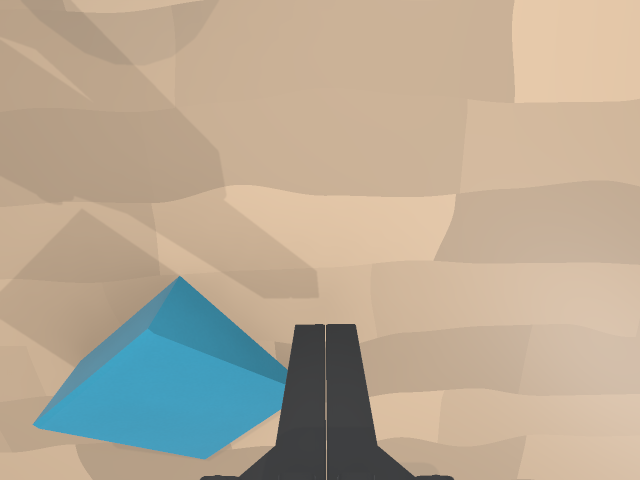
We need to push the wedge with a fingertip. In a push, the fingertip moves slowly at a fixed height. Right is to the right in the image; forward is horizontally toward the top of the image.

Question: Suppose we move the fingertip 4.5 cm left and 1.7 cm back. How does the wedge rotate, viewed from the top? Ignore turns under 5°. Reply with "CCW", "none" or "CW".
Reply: none

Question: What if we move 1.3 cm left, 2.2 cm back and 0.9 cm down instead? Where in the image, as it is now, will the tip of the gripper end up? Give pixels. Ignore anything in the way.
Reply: (286, 375)

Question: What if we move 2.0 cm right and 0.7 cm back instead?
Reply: (392, 356)
